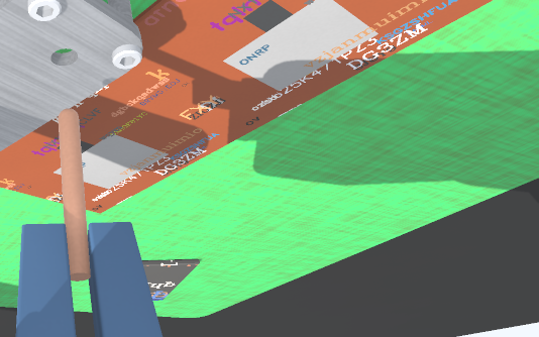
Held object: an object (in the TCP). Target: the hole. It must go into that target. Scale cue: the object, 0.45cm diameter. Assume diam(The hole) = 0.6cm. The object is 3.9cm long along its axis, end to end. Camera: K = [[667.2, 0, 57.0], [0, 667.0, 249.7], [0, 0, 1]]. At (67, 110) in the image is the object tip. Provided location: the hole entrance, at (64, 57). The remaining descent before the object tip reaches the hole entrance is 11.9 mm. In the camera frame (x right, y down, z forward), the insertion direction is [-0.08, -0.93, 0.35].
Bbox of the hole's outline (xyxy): [50, 48, 77, 65]
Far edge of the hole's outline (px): (65, 65)
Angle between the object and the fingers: 17 degrees
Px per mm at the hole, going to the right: 4.6
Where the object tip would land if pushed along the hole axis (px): (63, 64)

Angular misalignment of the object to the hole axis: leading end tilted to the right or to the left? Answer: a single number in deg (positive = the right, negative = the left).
2

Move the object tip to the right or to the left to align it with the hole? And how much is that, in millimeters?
Right, 0.4 mm

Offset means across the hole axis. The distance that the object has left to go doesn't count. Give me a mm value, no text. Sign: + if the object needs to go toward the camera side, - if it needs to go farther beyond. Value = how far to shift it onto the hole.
2.5

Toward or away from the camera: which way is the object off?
Away from the camera

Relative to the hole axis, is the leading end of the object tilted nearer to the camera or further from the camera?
Further
